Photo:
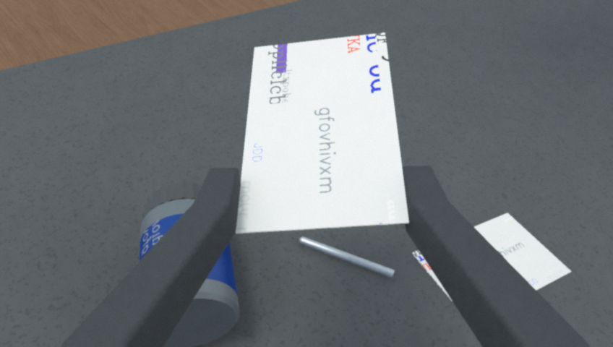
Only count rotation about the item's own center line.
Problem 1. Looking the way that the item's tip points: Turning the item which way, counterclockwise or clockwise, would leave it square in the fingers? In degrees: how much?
clockwise, 7°

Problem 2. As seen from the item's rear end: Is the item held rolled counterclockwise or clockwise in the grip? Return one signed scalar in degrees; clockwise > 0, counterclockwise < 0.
-7

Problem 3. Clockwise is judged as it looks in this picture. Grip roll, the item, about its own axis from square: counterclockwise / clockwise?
counterclockwise

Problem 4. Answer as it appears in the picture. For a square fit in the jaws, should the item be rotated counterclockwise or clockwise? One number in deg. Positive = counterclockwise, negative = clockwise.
-7
